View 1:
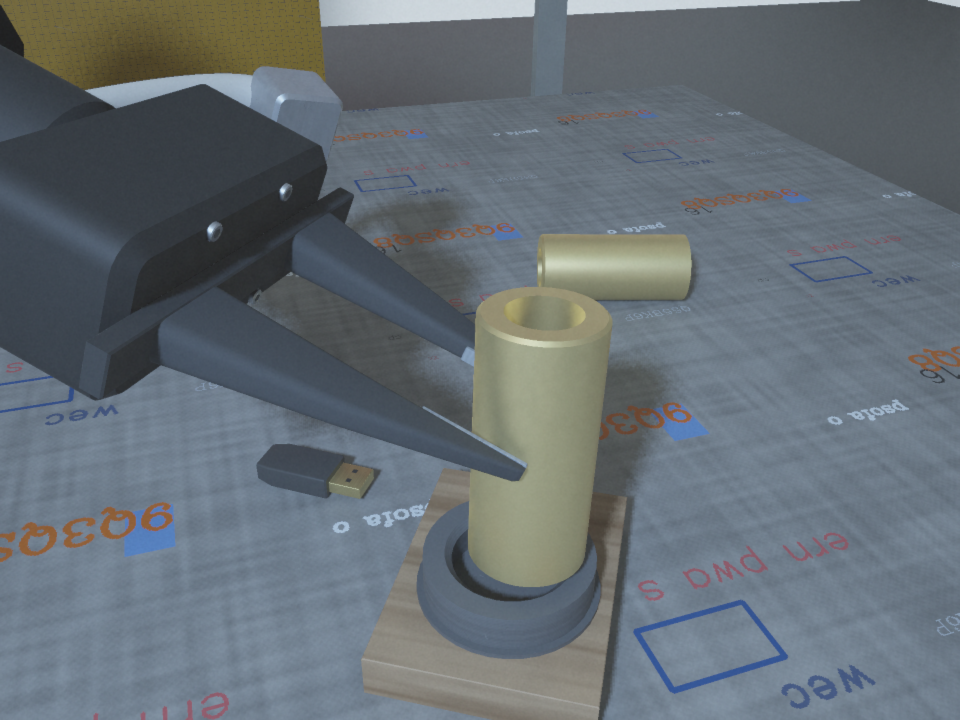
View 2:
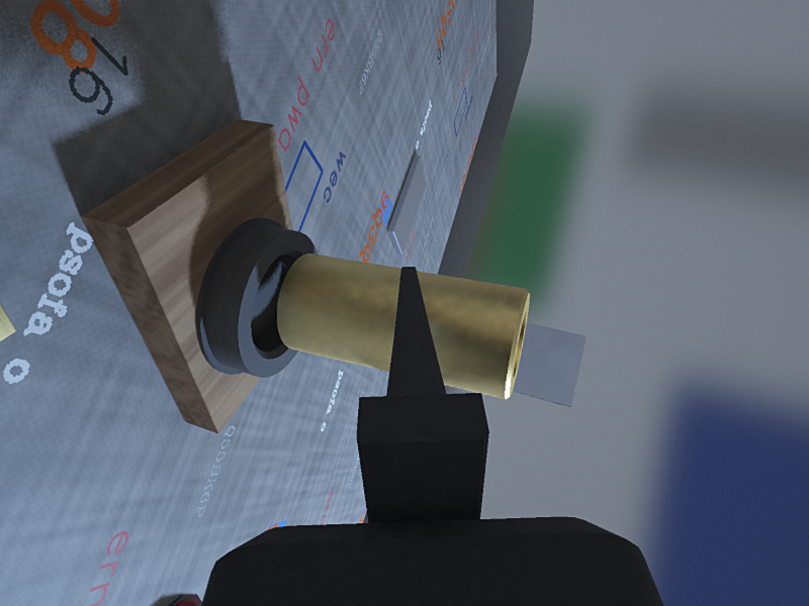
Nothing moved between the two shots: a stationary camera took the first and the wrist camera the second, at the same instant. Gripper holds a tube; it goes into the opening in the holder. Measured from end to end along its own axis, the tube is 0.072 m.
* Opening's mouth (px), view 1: (509, 551)
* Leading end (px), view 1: (526, 545)
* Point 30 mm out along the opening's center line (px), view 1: (513, 469)
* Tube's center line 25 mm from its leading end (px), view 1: (531, 472)
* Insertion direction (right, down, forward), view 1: [-0.01, 0.85, 0.52]
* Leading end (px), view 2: (304, 301)
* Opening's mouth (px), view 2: (284, 305)
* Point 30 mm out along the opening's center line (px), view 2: (367, 326)
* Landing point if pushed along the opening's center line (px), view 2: (292, 298)
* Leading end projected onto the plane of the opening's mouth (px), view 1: (525, 557)

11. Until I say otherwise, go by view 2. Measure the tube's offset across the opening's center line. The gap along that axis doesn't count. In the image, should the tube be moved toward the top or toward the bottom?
Bottom

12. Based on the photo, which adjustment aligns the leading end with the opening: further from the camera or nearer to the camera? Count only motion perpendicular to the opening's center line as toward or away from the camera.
Nearer

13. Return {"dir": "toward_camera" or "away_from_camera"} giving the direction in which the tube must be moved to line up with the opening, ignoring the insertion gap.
{"dir": "toward_camera"}

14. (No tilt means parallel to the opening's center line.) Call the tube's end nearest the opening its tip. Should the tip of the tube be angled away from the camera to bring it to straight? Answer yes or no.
no

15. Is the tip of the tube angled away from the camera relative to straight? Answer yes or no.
yes

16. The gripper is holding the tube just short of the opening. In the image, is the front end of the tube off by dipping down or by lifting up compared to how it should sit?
down

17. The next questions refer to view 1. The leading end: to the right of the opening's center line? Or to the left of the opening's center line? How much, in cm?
0.5 cm right

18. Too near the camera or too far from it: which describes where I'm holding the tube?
Too near the camera.

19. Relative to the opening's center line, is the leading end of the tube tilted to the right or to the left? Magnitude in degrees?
1° left
